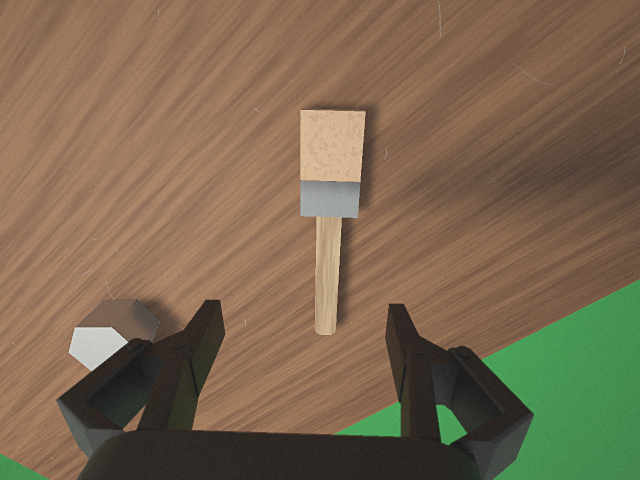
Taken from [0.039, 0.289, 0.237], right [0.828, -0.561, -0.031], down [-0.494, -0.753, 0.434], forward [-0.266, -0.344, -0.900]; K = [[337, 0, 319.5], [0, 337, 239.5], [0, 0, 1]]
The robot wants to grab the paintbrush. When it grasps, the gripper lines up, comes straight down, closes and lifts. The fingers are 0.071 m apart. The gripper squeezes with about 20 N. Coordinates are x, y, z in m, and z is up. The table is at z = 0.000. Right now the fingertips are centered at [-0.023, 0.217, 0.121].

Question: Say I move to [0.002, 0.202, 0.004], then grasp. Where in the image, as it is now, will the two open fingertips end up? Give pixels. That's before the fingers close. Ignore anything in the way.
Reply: [307, 216] and [403, 217]

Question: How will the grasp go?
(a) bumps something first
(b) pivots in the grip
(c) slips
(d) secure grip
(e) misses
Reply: a

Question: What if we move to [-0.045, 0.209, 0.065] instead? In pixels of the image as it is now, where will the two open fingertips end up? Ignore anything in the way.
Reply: [231, 284] and [347, 286]

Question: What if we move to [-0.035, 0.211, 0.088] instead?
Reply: [230, 295] and [362, 298]

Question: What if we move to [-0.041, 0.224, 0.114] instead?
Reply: [188, 314] and [342, 317]

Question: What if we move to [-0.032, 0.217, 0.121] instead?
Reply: [208, 326] and [368, 330]
